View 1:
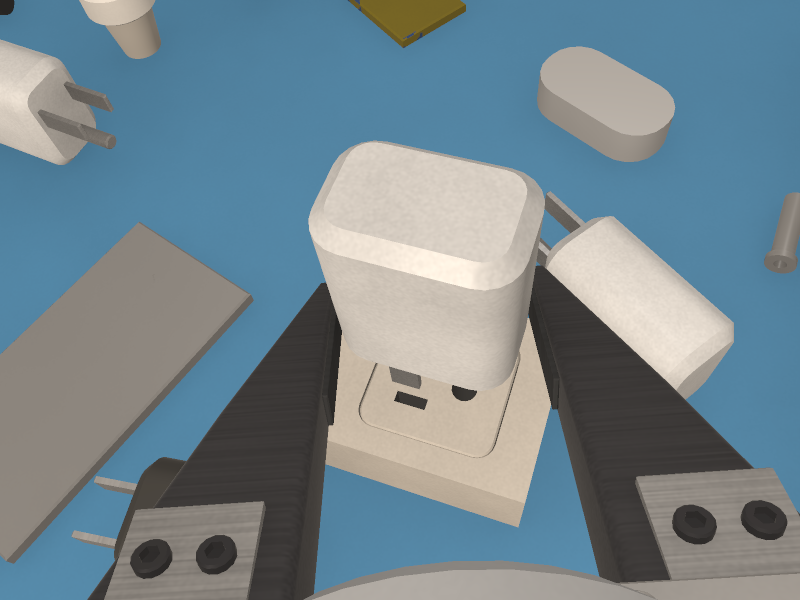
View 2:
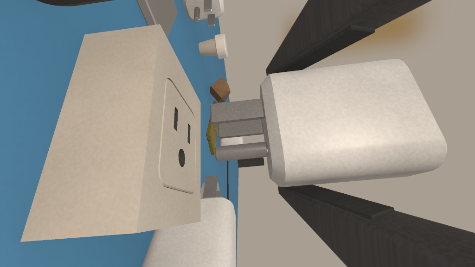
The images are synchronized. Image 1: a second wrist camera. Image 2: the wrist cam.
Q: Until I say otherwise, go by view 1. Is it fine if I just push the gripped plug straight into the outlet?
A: Yes. It's lined up and straight, so guide it straight in.
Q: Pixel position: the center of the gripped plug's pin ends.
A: (438, 363)
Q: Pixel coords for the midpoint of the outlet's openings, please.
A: (440, 382)
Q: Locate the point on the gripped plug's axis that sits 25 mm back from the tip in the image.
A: (433, 309)
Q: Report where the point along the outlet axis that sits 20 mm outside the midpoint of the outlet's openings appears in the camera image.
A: (437, 344)
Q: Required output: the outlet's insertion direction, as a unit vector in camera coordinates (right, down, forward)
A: [0.08, 0.49, 0.87]
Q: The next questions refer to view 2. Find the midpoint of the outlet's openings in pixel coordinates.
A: (182, 140)
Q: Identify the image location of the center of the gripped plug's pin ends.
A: (215, 136)
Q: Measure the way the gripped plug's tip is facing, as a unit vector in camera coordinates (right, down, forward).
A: [-0.99, 0.10, 0.06]
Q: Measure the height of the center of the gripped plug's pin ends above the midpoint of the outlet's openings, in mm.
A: 11
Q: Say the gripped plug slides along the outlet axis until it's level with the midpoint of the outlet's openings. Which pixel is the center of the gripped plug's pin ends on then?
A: (182, 140)
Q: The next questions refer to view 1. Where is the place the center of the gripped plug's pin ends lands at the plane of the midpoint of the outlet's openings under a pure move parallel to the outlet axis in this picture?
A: (439, 383)
